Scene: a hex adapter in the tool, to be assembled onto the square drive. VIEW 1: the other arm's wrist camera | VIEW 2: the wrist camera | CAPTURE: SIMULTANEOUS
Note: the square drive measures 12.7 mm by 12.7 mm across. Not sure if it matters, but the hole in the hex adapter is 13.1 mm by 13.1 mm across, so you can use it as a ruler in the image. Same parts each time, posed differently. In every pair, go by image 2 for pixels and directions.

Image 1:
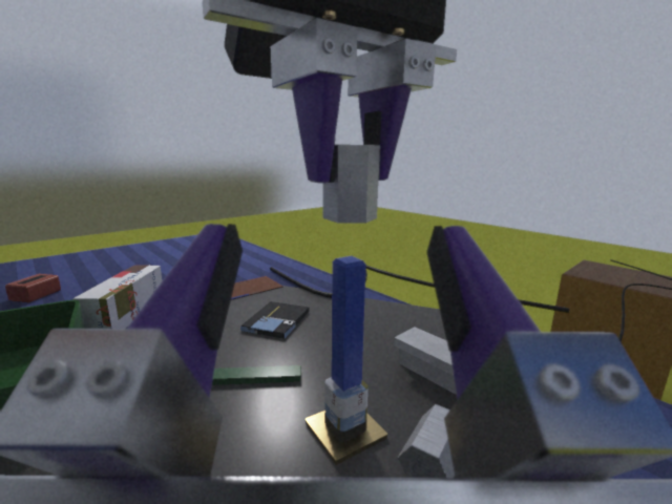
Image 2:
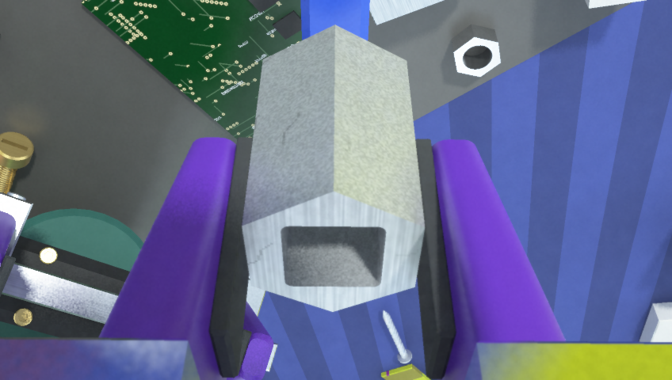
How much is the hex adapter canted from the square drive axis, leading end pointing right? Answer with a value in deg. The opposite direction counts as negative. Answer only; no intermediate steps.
0

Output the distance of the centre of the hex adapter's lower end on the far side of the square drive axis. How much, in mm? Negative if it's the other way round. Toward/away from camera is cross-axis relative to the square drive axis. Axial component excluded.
0.0

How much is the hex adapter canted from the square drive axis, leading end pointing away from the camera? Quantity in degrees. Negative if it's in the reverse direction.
0

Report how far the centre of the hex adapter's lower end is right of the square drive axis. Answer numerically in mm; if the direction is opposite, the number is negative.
0.0
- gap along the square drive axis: 20.6 mm

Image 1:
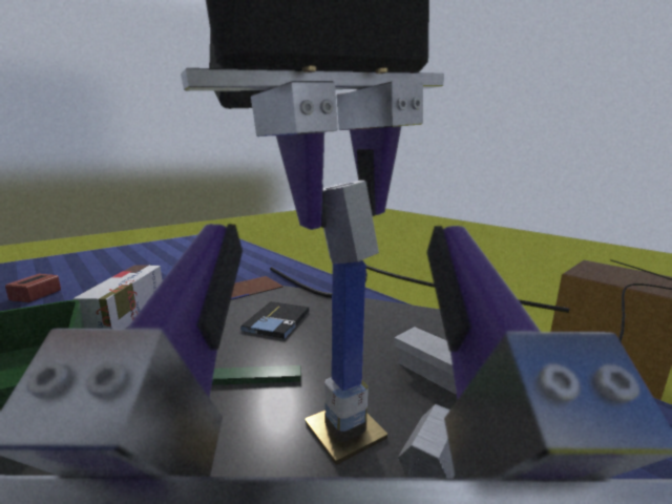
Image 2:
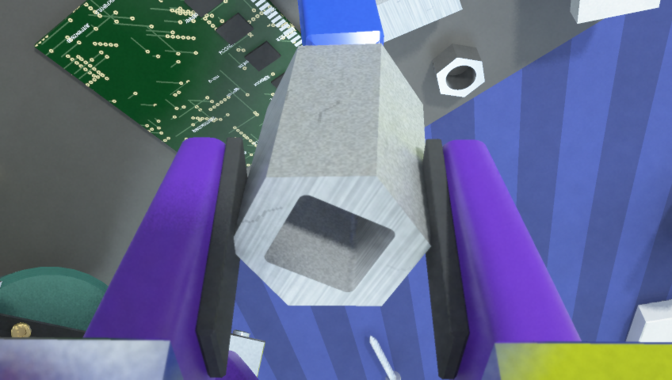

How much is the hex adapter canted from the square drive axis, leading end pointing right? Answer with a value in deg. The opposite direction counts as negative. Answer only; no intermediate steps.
+8

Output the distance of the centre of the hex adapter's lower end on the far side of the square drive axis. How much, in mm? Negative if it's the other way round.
+4.4

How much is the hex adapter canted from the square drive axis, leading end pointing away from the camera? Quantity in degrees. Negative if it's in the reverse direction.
+10

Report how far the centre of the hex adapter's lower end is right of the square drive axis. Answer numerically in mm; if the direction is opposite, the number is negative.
-1.1
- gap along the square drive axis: 3.3 mm

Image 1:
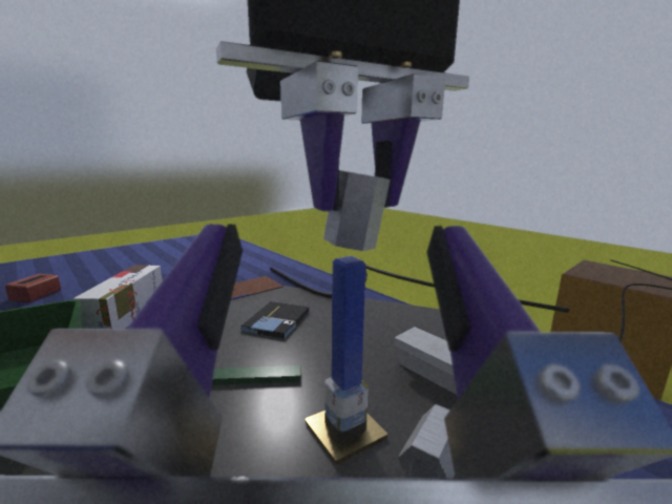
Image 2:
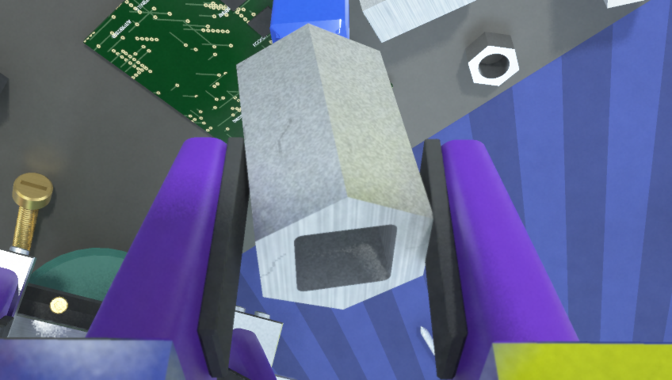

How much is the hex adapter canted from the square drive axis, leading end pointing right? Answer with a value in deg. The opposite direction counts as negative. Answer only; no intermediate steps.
-10

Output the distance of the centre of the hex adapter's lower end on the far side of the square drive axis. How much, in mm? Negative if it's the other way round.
-0.1

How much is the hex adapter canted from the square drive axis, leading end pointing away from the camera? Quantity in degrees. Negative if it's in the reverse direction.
-2

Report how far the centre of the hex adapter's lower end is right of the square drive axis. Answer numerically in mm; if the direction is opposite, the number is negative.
0.0
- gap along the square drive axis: 8.0 mm

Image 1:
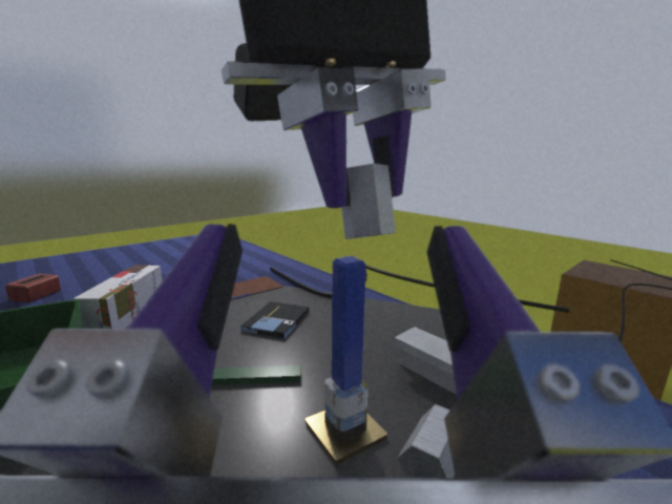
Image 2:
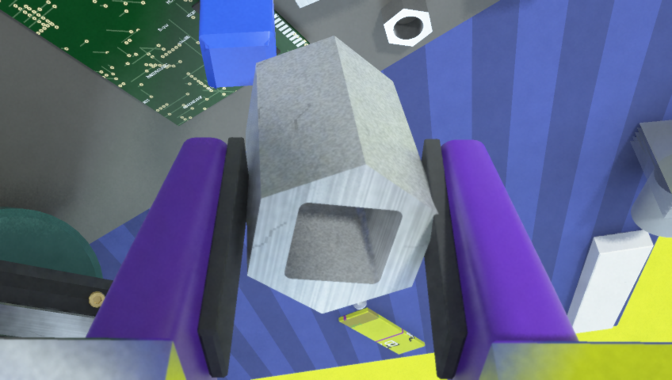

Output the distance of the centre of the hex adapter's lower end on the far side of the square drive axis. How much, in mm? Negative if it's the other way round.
-0.5

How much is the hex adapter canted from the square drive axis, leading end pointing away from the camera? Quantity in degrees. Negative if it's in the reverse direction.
+16

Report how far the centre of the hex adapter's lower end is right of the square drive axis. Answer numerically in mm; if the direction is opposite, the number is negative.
+12.9
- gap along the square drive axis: 10.3 mm
